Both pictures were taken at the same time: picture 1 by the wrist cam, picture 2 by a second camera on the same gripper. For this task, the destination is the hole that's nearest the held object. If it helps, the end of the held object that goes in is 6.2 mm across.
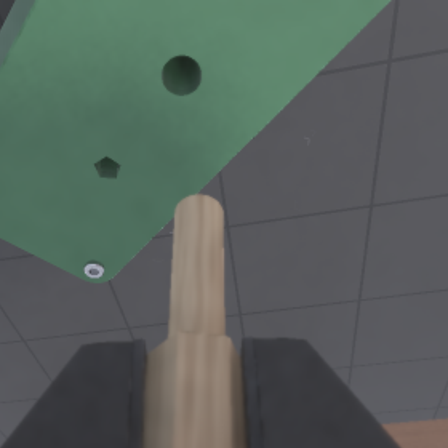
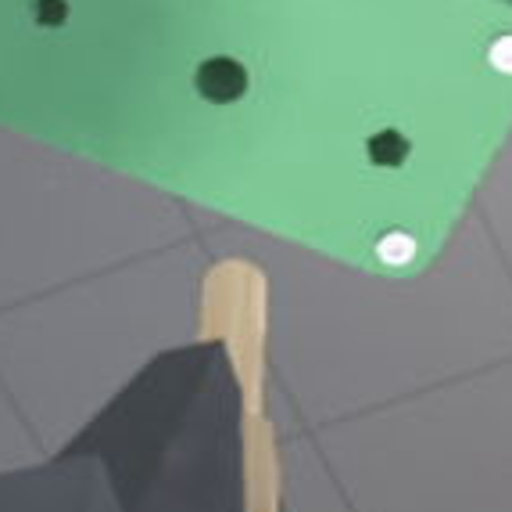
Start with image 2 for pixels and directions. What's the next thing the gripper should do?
Move the held object 3 mm left and 1 mm closer to the camera. Then guide it straight in.

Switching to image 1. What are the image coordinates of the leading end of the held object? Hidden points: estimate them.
(199, 209)

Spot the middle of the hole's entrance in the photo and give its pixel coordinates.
(181, 76)

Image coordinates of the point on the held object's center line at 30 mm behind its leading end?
(194, 412)

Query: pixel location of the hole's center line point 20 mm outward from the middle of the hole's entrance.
(182, 149)

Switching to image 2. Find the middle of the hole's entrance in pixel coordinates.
(221, 80)

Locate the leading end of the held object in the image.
(235, 280)

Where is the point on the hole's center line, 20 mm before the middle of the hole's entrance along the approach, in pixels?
(215, 176)

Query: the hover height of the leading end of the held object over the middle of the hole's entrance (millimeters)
36 mm

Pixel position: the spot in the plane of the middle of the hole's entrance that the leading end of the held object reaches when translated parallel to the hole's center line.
(242, 90)

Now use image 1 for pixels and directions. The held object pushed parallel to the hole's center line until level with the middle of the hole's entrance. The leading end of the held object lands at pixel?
(194, 62)

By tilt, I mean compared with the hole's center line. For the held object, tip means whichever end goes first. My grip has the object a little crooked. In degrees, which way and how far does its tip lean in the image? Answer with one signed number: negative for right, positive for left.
-2°

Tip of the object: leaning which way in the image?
Right
